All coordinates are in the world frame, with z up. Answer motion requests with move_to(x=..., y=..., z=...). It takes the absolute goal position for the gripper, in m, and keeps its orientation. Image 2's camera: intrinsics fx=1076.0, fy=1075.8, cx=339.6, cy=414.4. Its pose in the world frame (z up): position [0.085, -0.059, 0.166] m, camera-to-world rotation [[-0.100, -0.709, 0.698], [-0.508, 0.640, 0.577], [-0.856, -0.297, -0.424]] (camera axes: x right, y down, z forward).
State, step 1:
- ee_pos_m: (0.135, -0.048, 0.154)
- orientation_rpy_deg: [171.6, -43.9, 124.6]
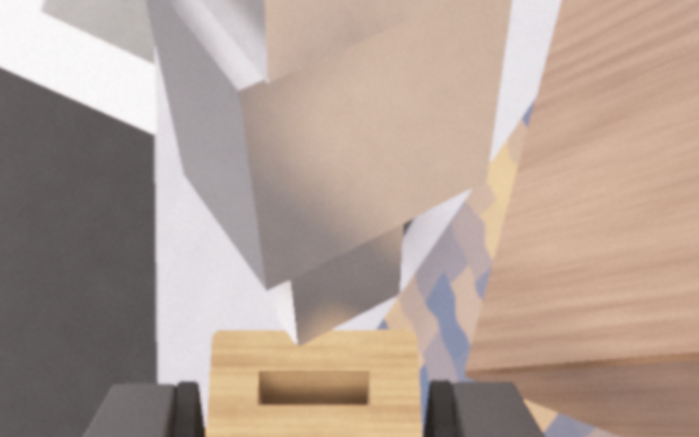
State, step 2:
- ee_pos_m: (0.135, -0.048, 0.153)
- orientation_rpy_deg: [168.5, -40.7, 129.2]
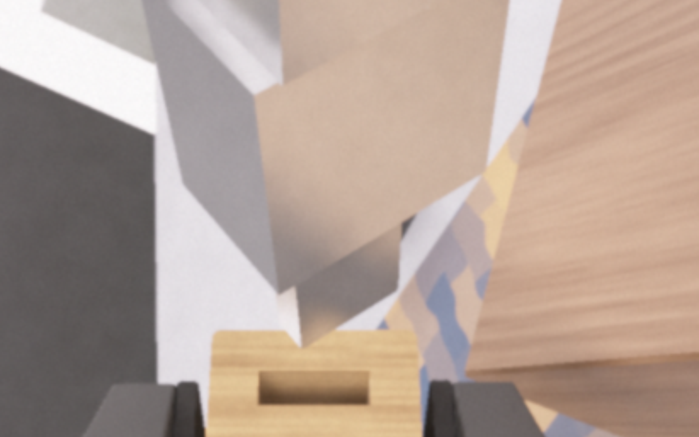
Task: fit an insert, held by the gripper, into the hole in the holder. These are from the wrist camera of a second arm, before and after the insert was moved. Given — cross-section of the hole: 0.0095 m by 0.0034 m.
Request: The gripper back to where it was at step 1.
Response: move_to(x=0.135, y=-0.048, z=0.154)

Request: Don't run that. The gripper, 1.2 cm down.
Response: move_to(x=0.135, y=-0.048, z=0.141)
